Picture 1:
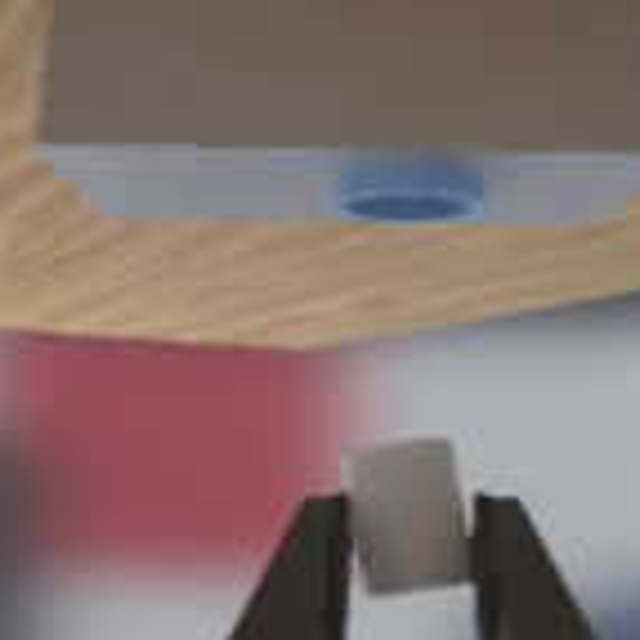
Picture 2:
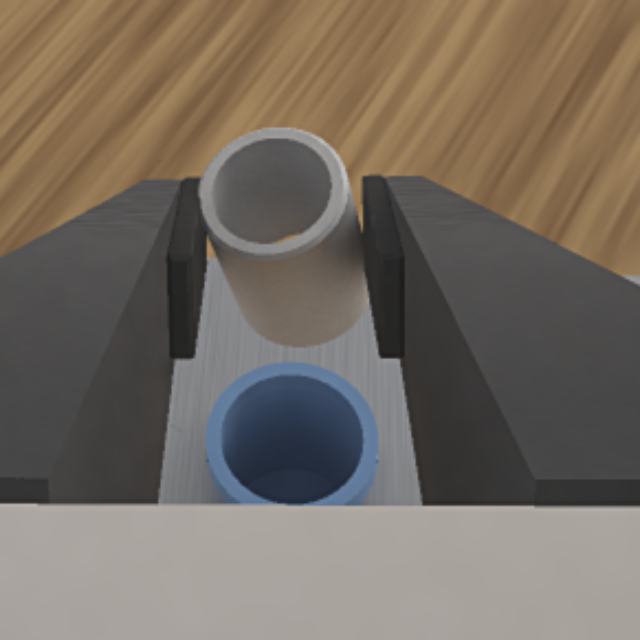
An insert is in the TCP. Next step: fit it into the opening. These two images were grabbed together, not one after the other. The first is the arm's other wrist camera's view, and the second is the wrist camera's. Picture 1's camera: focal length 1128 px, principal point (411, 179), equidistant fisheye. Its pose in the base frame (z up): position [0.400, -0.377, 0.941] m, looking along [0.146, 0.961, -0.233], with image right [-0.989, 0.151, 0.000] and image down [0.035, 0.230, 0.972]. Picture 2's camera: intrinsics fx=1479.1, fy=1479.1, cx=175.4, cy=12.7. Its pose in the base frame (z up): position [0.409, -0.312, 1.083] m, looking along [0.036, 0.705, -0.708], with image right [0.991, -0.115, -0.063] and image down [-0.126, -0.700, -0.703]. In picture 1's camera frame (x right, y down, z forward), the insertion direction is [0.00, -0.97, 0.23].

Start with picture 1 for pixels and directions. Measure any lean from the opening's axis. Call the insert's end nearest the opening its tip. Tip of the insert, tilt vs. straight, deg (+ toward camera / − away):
-7°
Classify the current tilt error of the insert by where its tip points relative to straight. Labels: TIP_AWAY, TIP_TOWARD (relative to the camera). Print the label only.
TIP_AWAY
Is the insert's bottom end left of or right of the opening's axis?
Left
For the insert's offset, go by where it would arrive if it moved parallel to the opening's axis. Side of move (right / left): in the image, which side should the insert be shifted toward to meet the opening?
Right
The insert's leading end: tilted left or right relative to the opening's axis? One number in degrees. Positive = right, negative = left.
-9
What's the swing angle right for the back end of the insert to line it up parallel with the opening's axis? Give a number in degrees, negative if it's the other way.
-9
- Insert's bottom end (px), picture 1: (397, 449)
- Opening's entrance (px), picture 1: (408, 208)
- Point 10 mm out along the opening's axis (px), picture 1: (408, 275)
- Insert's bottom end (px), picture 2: (303, 282)
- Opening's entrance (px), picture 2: (291, 437)
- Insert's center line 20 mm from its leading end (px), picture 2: (272, 192)
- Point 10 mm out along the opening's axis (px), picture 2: (291, 397)
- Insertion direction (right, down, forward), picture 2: [0.06, 0.70, 0.71]
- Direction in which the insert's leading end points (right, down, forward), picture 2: [0.23, 0.60, 0.77]
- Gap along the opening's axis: 35 mm
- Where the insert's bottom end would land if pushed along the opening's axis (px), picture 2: (304, 437)
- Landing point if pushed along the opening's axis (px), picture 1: (397, 208)
